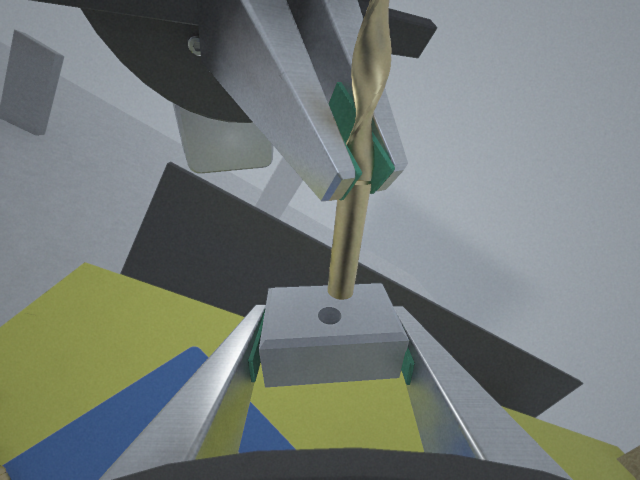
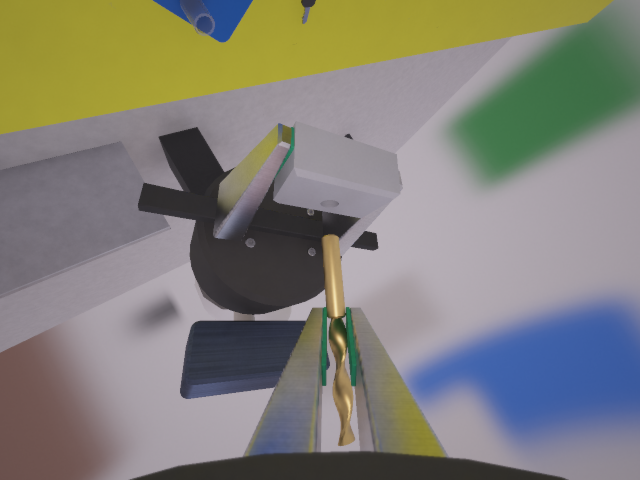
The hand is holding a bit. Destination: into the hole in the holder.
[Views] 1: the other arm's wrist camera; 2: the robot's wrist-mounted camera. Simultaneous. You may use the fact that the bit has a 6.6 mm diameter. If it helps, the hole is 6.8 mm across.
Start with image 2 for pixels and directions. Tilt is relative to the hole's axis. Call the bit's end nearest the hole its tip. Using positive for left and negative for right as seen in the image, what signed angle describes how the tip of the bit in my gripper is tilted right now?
4°
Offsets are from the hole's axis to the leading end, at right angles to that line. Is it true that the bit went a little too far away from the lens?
Yes
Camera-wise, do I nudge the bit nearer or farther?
nearer
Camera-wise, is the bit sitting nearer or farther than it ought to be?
farther
